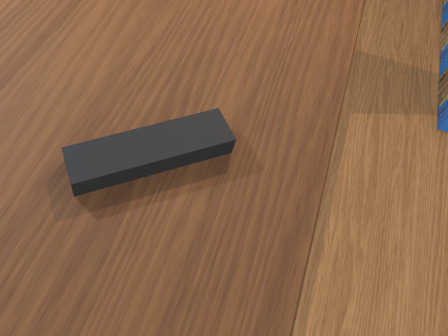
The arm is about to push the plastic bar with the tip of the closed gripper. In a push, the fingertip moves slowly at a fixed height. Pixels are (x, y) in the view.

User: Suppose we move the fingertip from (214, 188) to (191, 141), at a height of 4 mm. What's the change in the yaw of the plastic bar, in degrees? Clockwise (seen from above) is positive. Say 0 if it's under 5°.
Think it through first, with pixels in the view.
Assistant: In the view, it goes mostly up.
The center of mass is at (149, 150).
The push's line passes right of the center of mass.
Pushing up, right of the center of mass, turns it counterclockwise.
Answer: -21
